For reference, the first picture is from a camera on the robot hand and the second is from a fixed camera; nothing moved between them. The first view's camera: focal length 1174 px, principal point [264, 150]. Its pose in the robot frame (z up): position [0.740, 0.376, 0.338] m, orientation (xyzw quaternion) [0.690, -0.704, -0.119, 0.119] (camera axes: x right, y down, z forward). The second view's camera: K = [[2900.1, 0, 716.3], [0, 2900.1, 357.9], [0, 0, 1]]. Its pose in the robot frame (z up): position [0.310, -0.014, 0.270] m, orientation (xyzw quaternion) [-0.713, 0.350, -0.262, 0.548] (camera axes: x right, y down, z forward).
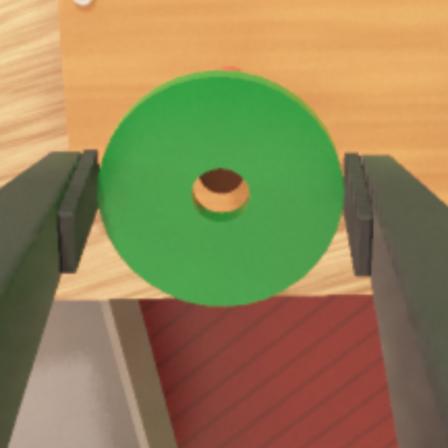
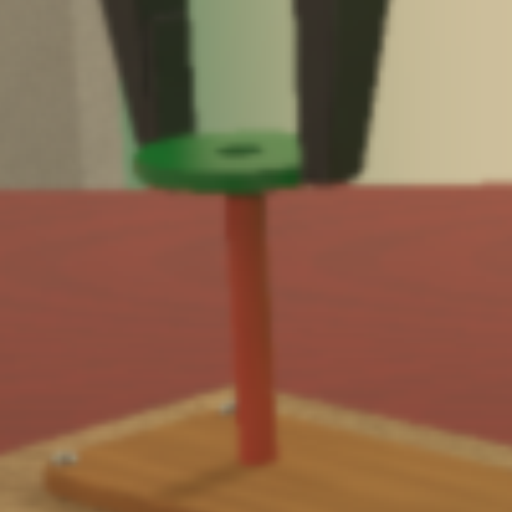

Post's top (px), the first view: [221, 172]
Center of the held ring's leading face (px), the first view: [221, 185]
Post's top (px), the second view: [244, 193]
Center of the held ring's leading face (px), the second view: [240, 172]
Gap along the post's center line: 4.2 mm
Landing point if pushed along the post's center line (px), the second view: [242, 194]
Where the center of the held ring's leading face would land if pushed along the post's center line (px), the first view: [222, 176]

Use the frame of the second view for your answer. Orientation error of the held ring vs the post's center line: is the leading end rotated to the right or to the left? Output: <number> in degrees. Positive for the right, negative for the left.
0

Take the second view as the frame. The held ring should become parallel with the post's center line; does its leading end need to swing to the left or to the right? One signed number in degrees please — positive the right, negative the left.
0

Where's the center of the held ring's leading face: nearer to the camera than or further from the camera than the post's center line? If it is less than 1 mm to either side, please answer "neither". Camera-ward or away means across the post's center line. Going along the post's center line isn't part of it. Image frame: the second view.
neither

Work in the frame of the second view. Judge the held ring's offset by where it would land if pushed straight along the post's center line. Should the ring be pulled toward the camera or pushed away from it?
pushed
